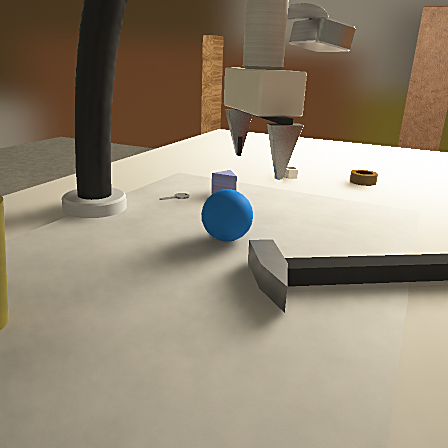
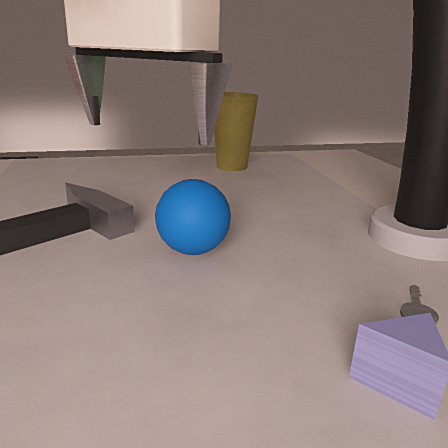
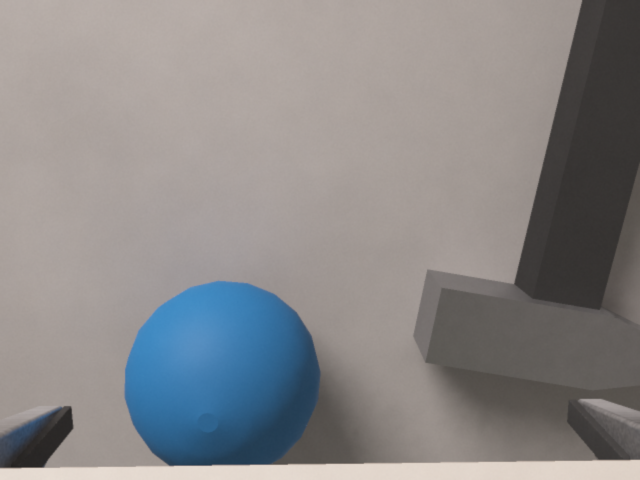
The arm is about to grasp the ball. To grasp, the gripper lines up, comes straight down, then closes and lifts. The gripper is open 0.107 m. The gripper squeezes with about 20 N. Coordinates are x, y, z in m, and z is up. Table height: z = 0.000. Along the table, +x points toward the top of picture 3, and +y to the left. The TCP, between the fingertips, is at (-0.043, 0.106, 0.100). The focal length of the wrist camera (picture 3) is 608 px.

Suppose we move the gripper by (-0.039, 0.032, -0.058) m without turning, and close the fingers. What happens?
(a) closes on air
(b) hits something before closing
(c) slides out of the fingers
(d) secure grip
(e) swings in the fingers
c

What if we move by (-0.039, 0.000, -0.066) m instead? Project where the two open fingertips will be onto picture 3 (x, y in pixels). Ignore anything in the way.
(159, 433) and (479, 429)

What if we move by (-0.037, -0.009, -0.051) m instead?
(174, 451) and (519, 446)
